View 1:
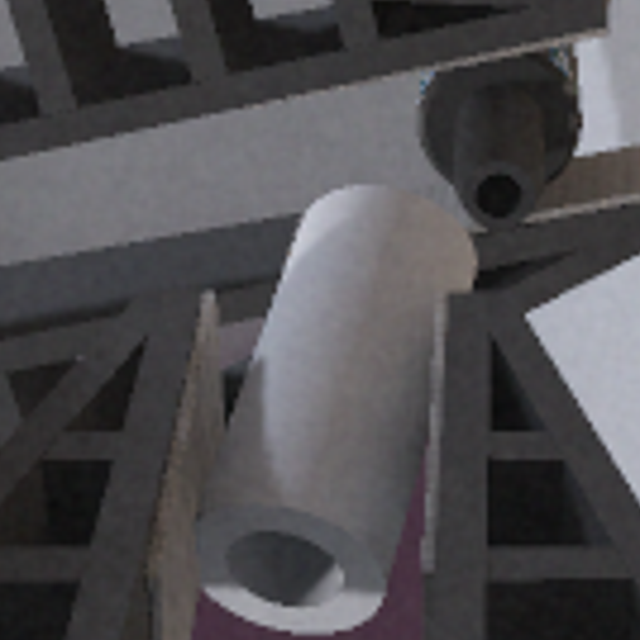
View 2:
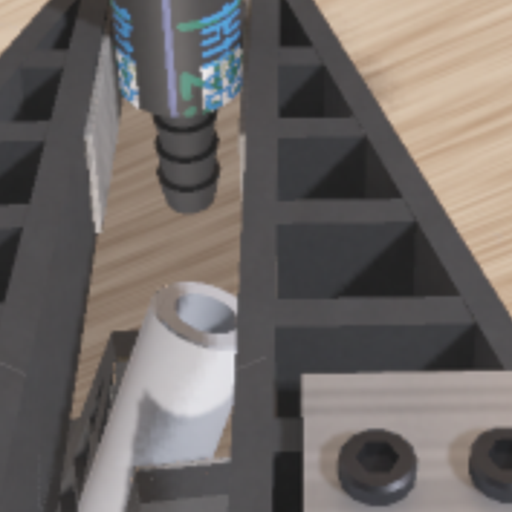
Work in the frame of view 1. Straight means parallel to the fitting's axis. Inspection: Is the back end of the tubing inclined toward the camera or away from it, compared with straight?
The back end is inclined 24° away from the camera.

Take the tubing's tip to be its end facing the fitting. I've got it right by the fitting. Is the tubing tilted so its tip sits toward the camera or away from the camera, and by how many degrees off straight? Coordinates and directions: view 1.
Tip toward the camera, 24°

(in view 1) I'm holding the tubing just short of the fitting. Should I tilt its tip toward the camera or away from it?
Away from the camera.

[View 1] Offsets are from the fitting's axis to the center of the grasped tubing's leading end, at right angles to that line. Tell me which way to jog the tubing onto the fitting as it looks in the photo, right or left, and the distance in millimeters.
Right, 7 millimeters

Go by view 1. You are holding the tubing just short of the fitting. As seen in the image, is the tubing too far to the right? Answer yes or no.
No

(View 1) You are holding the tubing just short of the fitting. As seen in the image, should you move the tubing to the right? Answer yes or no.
Yes

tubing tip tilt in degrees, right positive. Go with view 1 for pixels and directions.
9

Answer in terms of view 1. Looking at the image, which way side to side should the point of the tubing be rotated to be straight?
Left

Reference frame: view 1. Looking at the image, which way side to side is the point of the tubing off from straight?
Right
